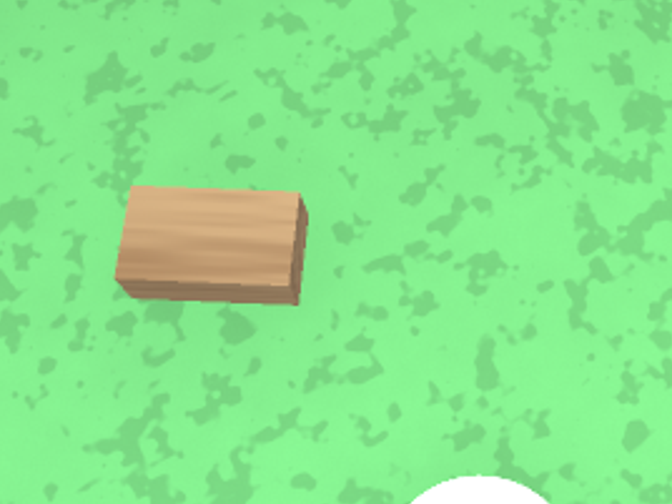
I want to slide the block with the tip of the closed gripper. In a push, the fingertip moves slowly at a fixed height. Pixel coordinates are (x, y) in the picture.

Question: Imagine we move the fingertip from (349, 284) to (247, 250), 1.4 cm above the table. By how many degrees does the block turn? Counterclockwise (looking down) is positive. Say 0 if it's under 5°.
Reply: 0
